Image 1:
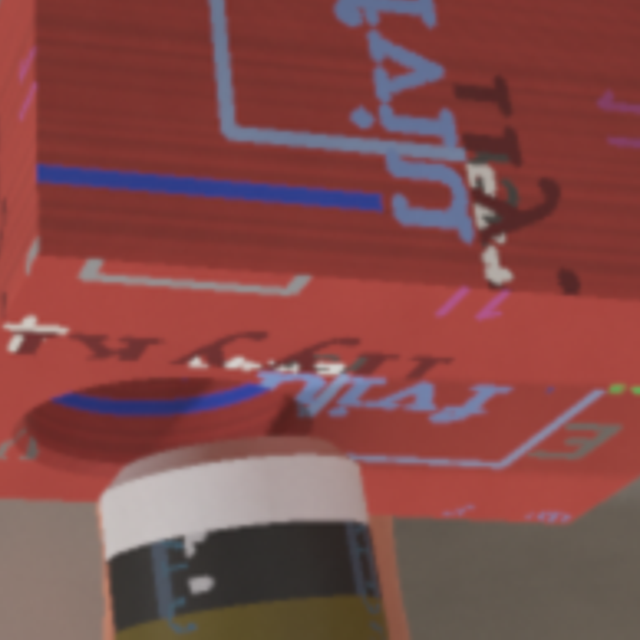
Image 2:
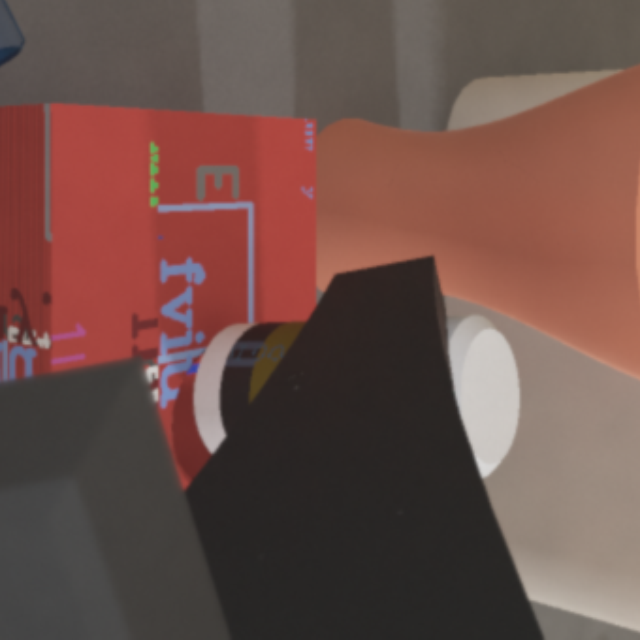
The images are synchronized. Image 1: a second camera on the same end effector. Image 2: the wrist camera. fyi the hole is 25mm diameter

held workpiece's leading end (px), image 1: [225, 461]
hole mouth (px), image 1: [162, 431]
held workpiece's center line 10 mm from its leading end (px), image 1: [243, 581]
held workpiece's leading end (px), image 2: [232, 393]
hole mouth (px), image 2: [233, 413]
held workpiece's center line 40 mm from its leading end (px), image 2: [445, 395]
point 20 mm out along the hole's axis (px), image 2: [322, 432]
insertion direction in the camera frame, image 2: [-0.81, -0.02, 0.59]
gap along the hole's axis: 0.004 m
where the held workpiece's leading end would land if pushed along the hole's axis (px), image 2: [217, 390]
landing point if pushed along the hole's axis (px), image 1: [222, 421]
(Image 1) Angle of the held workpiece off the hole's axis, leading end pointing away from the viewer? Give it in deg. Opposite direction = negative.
-7.8
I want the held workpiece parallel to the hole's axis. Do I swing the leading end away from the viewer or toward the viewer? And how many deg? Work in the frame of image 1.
away, 7.8°
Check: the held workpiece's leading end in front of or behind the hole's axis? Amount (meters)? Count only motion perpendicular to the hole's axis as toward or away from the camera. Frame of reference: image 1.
in front, 0.002 m
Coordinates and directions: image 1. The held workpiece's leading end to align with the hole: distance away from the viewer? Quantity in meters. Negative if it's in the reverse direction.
0.002
